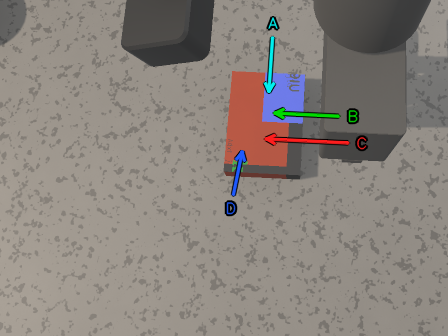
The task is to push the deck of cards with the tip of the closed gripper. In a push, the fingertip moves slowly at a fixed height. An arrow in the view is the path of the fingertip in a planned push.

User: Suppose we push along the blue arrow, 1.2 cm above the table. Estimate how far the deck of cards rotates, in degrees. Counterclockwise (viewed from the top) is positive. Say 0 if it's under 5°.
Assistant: -9

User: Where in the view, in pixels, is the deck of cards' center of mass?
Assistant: (265, 125)

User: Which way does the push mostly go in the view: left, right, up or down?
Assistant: up

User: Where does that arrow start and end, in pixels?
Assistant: From (233, 194) to (242, 152)
